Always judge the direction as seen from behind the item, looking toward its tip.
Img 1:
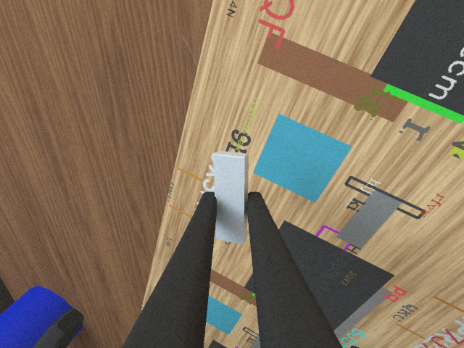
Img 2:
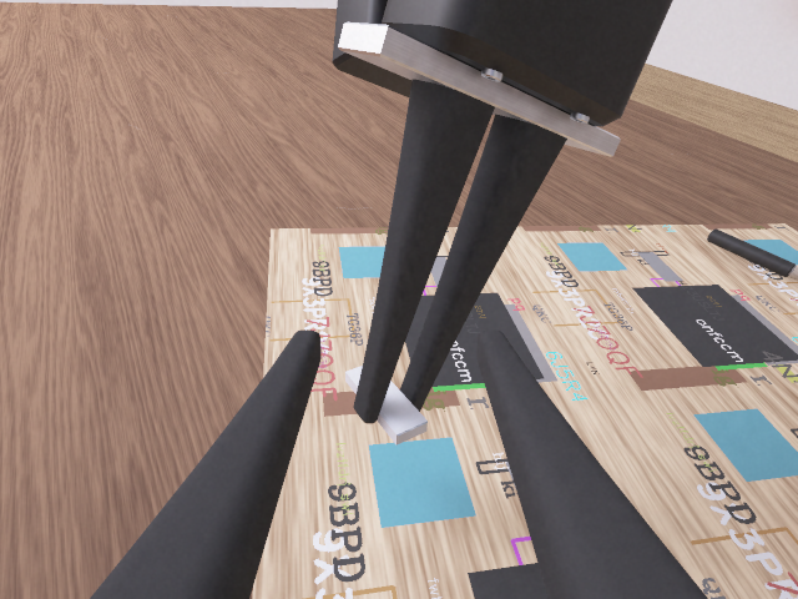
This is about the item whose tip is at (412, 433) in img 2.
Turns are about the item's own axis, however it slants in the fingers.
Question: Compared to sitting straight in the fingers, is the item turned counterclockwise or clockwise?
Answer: Clockwise

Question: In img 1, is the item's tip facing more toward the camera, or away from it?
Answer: Away
